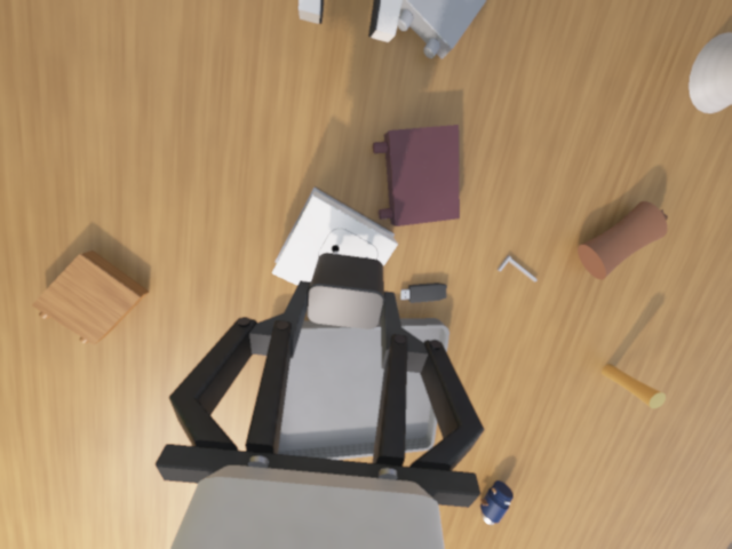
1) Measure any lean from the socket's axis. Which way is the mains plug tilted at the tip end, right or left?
Right
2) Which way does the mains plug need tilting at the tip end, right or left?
Left
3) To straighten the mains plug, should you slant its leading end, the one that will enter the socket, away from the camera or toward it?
away
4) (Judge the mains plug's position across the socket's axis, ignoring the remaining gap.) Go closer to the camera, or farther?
Farther.
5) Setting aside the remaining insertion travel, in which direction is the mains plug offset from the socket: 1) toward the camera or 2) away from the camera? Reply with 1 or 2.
1
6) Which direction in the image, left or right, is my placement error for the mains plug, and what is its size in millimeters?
Right, 2.0 mm
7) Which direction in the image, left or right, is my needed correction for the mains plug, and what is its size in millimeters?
Left, 2.0 mm
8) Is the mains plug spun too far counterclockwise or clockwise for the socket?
Counterclockwise
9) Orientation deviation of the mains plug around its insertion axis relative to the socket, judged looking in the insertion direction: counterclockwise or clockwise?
counterclockwise
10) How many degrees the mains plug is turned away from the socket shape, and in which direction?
24° counterclockwise
